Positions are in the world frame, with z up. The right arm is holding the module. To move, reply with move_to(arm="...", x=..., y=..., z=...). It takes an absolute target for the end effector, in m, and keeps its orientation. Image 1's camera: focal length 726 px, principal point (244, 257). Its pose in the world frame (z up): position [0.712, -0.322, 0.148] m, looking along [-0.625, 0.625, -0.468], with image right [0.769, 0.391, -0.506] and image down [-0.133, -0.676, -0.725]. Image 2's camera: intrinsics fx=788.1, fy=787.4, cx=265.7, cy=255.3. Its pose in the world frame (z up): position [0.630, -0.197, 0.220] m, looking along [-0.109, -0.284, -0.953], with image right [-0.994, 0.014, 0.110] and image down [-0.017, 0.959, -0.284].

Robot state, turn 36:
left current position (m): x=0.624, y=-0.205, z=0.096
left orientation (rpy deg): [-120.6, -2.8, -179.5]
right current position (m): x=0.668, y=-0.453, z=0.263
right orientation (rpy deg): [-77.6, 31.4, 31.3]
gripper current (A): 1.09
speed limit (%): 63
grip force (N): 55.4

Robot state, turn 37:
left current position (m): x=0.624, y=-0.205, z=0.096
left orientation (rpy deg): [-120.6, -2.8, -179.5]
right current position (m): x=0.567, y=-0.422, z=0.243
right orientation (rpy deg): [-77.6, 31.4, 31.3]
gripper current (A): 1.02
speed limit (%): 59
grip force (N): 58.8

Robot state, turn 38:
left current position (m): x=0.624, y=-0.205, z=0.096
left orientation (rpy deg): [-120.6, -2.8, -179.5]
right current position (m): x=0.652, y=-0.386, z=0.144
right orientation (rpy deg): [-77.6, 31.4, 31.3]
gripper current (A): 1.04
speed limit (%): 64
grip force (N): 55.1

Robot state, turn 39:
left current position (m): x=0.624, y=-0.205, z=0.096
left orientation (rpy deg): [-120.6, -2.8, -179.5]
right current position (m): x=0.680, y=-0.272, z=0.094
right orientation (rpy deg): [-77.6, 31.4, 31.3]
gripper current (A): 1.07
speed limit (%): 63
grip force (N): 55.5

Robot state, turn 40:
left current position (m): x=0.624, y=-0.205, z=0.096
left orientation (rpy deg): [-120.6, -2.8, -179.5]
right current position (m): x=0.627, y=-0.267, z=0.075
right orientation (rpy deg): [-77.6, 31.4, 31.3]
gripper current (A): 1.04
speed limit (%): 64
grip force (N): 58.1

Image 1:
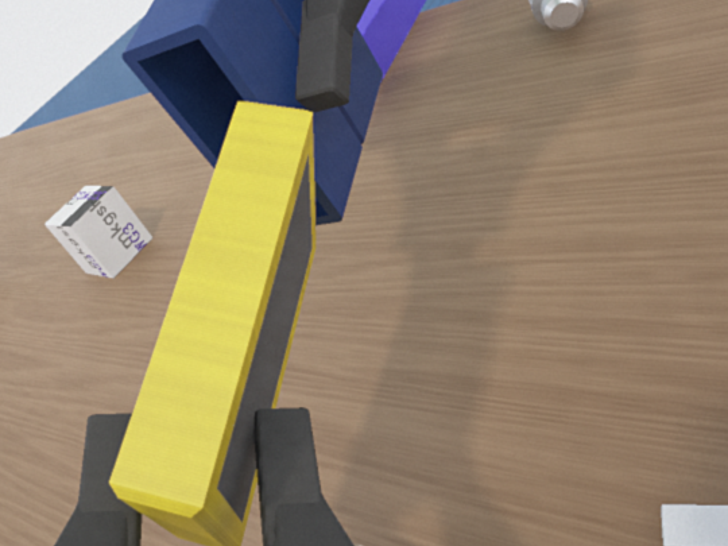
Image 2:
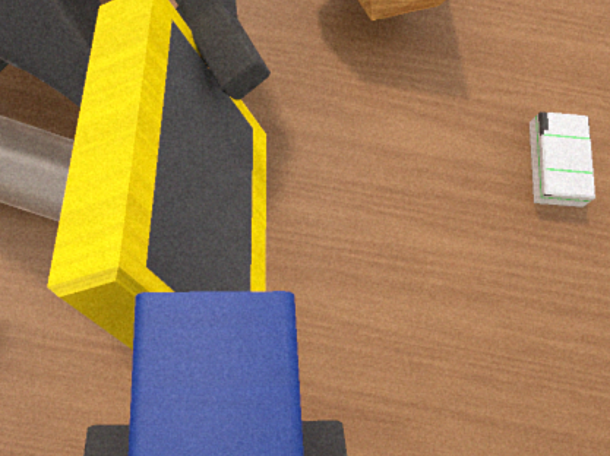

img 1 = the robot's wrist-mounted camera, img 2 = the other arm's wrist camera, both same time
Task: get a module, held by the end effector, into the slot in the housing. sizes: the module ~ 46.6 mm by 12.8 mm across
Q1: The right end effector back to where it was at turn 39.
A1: move_to(arm="right", x=0.680, y=-0.272, z=0.094)

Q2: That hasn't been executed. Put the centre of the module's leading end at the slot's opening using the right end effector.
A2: move_to(arm="right", x=0.619, y=-0.264, z=0.083)
